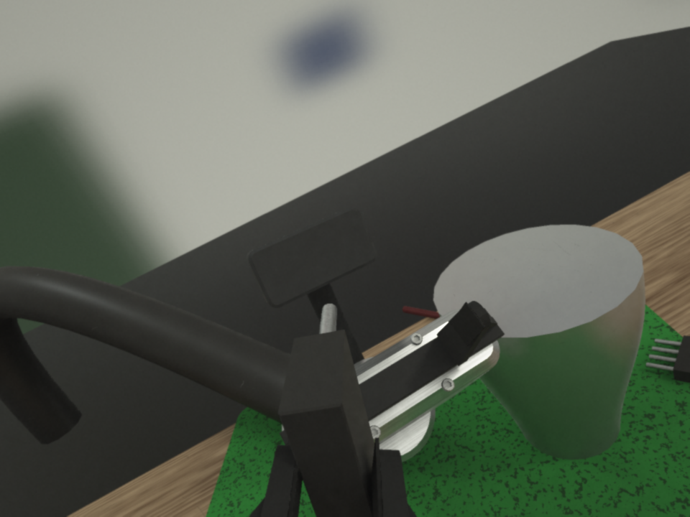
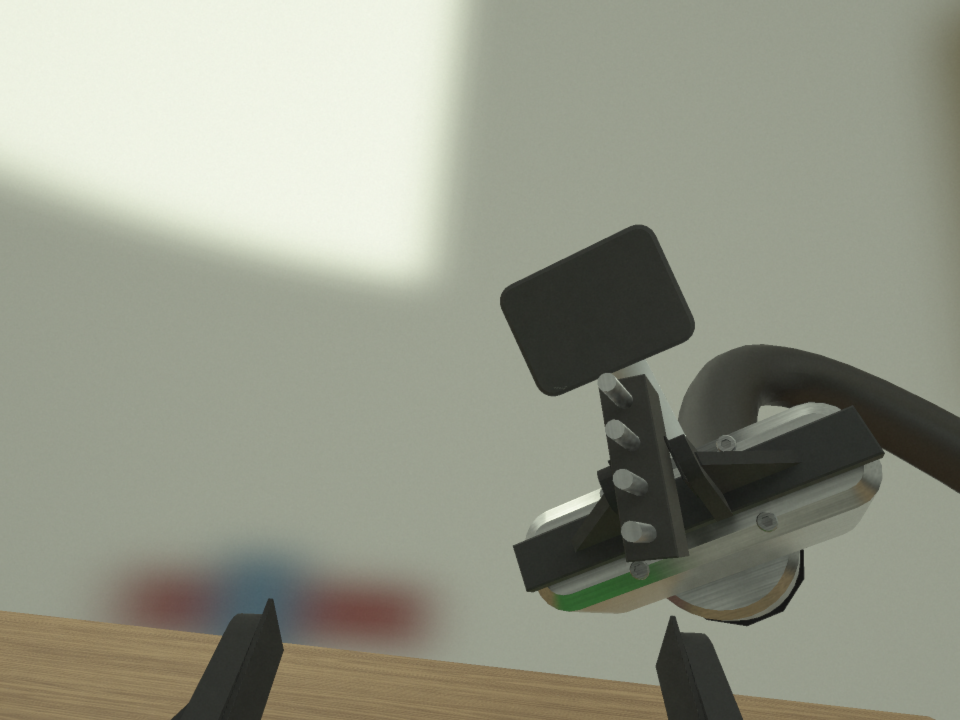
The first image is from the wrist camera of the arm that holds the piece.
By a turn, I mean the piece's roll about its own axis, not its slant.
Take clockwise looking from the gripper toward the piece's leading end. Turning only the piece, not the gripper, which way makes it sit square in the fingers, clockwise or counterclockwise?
Clockwise
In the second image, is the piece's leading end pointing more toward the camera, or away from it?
Toward
